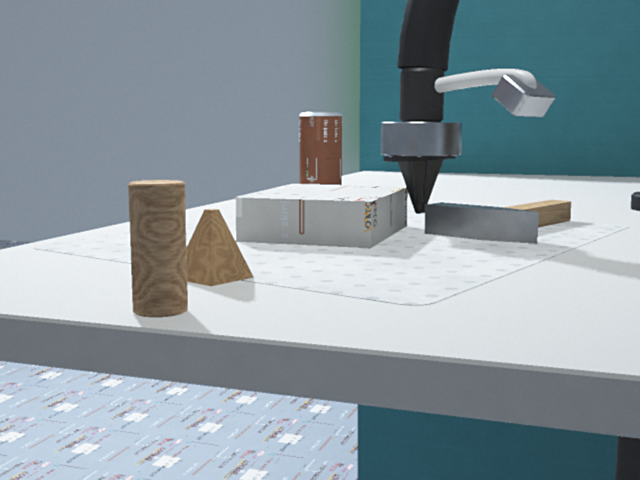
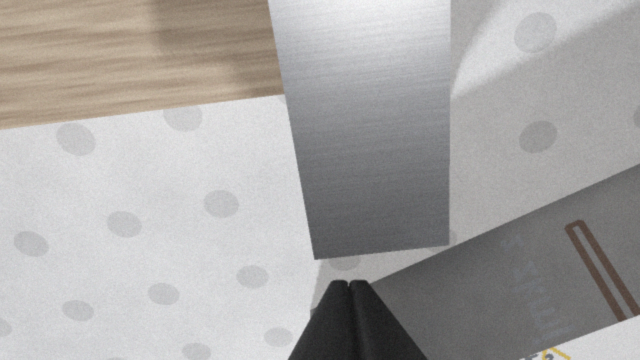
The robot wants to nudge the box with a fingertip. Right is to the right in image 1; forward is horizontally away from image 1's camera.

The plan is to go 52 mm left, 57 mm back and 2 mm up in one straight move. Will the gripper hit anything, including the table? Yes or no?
Yes
